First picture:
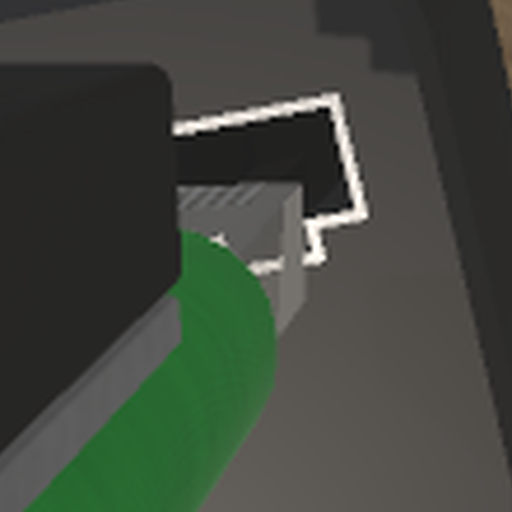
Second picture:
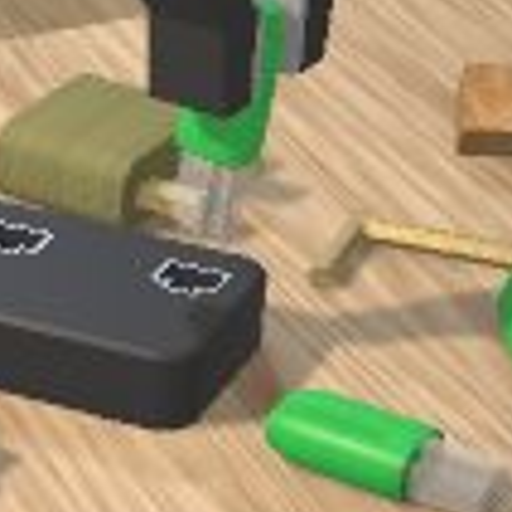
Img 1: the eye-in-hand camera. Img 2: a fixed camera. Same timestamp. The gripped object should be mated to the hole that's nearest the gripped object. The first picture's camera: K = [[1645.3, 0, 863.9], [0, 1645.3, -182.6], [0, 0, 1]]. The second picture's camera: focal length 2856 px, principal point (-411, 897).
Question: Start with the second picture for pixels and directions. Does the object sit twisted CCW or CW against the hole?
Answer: It sits twisted 11° CW.
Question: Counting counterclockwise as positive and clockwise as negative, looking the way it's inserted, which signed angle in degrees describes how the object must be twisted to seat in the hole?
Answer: 11°
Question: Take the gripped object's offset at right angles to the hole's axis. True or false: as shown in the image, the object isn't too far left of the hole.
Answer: True
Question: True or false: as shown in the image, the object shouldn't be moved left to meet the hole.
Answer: False
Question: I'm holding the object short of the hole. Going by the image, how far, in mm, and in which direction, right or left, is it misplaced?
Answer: 1.6 mm, right
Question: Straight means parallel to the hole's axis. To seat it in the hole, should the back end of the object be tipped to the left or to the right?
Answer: left
